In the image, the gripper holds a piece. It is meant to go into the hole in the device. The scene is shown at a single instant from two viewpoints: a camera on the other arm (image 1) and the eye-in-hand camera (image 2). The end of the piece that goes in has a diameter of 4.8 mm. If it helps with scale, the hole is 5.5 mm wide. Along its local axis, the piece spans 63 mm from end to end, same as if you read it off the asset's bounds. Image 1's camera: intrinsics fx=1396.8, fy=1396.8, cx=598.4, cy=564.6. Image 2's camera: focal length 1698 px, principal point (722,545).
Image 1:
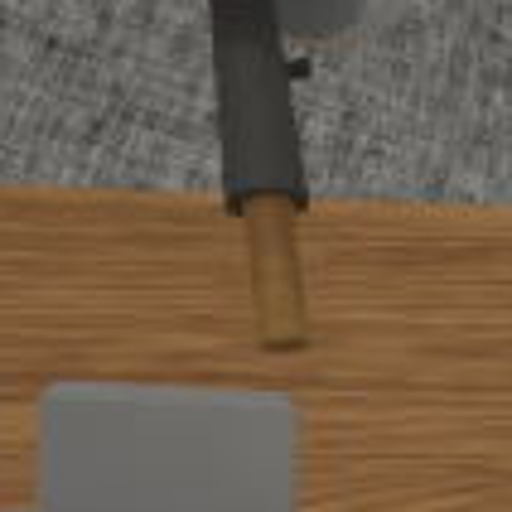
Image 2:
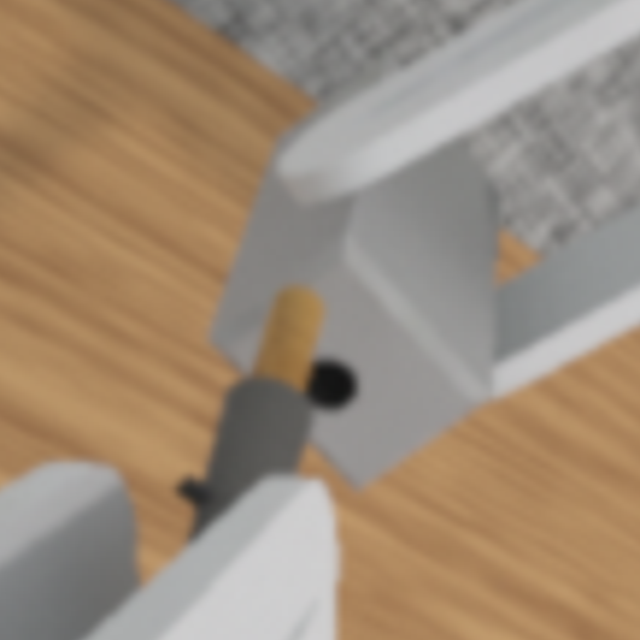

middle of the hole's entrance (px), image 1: (188,387)
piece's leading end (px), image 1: (285,346)
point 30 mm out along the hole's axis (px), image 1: (193,68)
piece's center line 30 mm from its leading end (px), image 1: (247,46)
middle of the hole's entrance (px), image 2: (328,385)
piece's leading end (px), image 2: (300,304)
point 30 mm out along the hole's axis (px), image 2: (294,550)
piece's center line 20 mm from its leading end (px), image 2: (255,458)
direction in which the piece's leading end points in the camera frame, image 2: [0.03, -0.75, 0.66]
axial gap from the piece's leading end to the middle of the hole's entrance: 4 mm
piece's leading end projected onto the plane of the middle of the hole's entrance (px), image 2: (305,285)
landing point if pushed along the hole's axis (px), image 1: (284,392)
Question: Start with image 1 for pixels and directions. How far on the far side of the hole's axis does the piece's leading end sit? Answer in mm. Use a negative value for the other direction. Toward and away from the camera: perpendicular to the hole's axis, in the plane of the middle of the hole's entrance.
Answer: -6
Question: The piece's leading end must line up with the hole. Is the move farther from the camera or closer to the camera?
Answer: farther
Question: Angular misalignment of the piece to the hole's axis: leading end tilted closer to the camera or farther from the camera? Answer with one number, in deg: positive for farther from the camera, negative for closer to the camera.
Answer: -16
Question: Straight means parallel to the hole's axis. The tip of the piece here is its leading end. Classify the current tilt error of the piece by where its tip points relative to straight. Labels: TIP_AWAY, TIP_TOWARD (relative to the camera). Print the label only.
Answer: TIP_TOWARD
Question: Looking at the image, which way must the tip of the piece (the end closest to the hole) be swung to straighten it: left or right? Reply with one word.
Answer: left
